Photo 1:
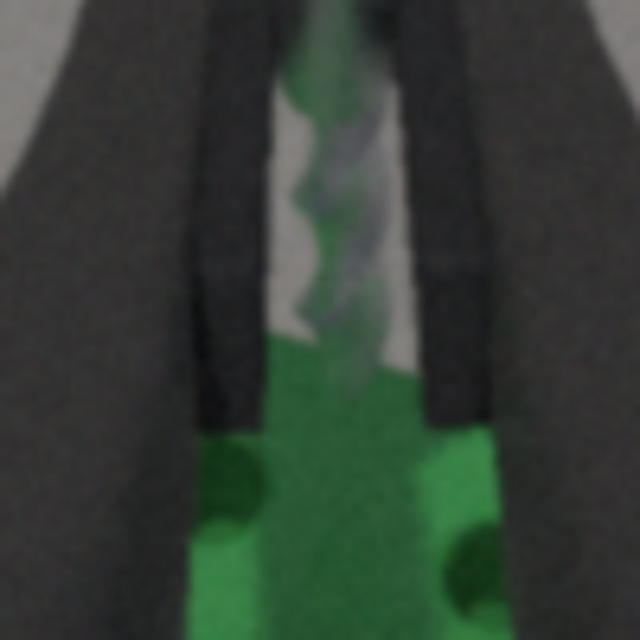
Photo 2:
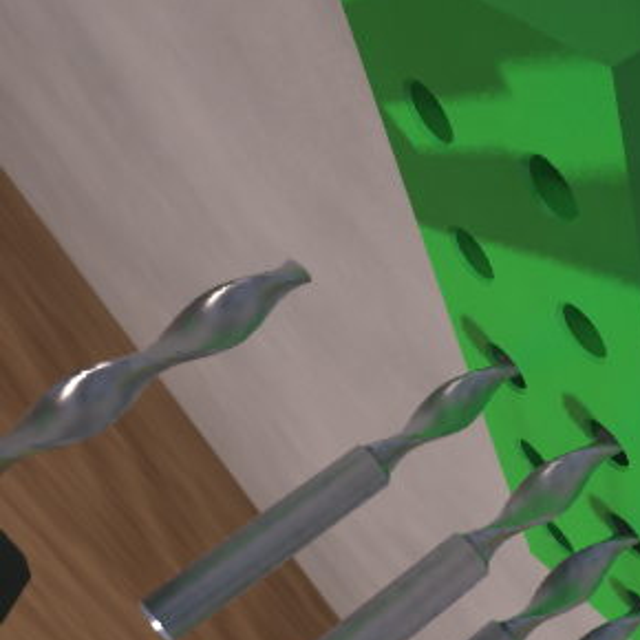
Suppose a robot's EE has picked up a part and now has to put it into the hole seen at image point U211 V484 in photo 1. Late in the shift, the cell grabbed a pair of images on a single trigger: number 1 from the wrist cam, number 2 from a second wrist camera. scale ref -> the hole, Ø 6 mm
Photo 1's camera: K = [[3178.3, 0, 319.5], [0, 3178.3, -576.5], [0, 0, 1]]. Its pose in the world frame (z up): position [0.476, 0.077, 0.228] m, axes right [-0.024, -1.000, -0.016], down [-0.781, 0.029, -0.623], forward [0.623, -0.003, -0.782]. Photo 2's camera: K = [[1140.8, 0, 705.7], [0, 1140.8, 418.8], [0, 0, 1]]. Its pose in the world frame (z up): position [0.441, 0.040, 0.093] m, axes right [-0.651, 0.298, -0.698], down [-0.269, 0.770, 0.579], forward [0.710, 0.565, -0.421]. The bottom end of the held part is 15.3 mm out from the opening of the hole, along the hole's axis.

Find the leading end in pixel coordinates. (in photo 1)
(342, 355)
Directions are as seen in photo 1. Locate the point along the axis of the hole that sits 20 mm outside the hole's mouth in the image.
(194, 342)
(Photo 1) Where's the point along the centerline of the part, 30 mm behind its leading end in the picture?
(335, 92)
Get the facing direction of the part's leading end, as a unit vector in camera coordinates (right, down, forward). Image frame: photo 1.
[0.02, 0.62, 0.78]
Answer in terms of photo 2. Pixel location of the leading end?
(298, 270)
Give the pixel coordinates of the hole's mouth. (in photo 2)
(471, 255)
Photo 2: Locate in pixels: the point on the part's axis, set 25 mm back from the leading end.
(37, 432)
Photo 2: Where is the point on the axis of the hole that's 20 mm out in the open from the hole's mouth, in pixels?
(300, 368)
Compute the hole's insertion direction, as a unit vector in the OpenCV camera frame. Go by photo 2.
[0.70, -0.58, 0.42]
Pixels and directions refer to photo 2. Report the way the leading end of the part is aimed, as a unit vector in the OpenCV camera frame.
[0.70, -0.58, 0.42]
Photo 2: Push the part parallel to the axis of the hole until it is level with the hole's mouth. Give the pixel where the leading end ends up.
(433, 187)
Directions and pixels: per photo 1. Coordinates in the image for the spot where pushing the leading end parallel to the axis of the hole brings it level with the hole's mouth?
(345, 462)
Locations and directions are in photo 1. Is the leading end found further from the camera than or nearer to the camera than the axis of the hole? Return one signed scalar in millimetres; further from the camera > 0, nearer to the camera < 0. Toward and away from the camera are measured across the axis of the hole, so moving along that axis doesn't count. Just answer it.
0.6
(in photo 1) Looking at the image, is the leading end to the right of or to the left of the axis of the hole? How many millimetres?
Right, 7.6 mm
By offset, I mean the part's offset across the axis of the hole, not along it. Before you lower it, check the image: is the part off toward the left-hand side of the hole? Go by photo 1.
No
